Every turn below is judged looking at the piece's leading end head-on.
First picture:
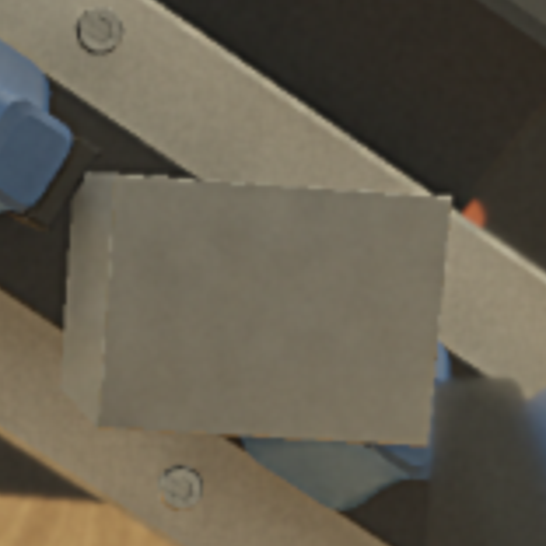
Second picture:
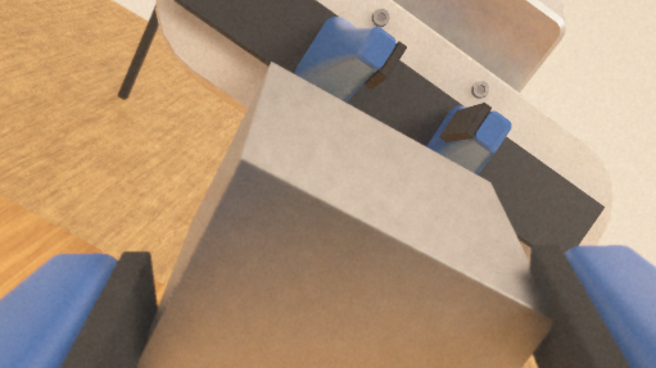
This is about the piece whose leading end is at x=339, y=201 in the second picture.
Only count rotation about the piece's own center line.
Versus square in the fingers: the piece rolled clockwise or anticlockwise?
Anticlockwise
